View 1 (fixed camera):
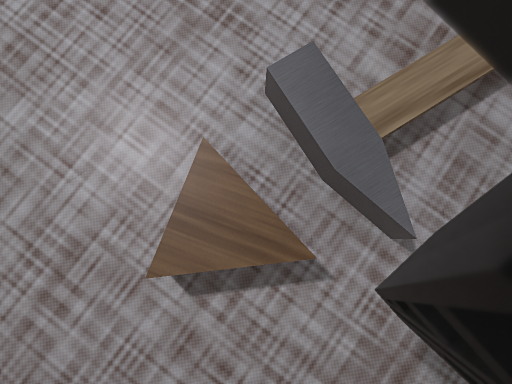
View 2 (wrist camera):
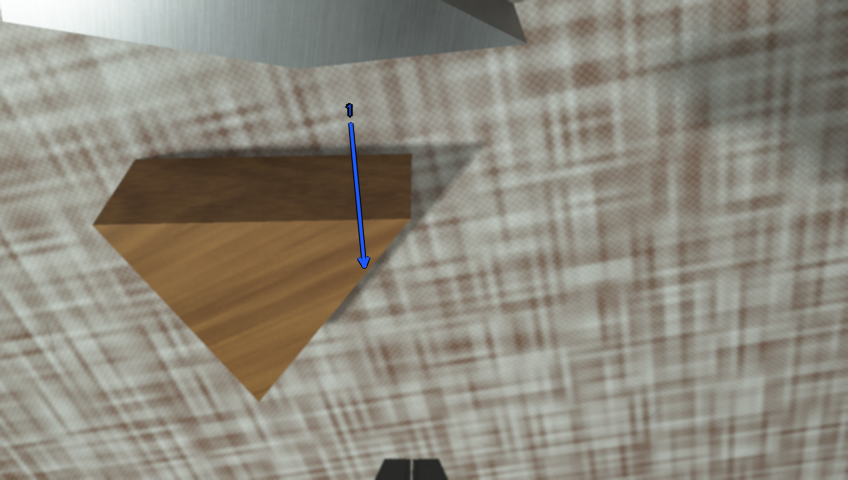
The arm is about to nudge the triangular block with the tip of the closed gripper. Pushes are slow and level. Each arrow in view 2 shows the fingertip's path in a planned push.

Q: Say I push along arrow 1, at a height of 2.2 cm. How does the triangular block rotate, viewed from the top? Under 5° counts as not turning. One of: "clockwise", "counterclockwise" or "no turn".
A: clockwise
